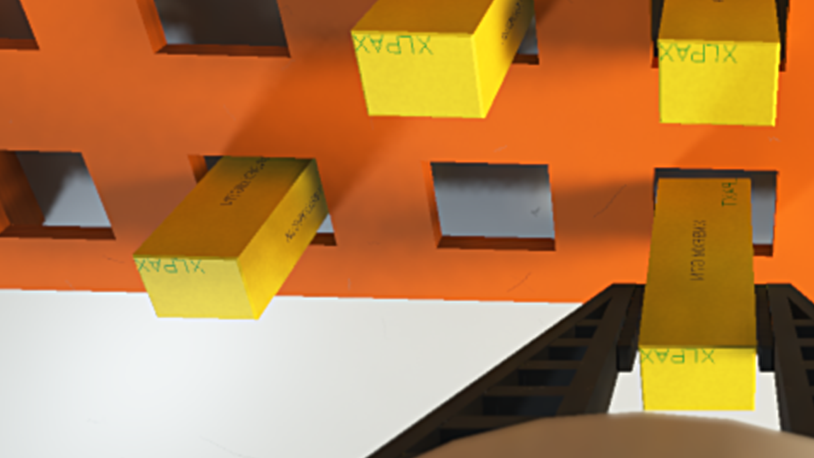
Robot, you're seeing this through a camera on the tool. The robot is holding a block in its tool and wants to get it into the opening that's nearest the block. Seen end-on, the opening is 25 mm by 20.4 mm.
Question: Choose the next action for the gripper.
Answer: It's lined up and straight, so guide it straight in.
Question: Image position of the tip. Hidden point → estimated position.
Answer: (705, 207)
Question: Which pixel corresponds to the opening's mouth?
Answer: (714, 213)
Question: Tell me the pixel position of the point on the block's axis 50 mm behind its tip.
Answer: (698, 364)
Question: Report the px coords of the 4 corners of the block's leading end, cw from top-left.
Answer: (661, 179), (748, 179), (747, 234), (663, 234)
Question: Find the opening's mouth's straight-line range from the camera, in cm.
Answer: 19.7 cm
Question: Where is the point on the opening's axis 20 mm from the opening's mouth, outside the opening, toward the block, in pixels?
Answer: (713, 268)
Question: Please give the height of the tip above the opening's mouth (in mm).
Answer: 0 mm
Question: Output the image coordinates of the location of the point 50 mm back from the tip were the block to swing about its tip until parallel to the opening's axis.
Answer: (698, 364)
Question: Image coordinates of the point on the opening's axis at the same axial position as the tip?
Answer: (714, 213)
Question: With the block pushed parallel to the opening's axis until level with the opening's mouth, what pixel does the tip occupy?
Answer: (705, 206)
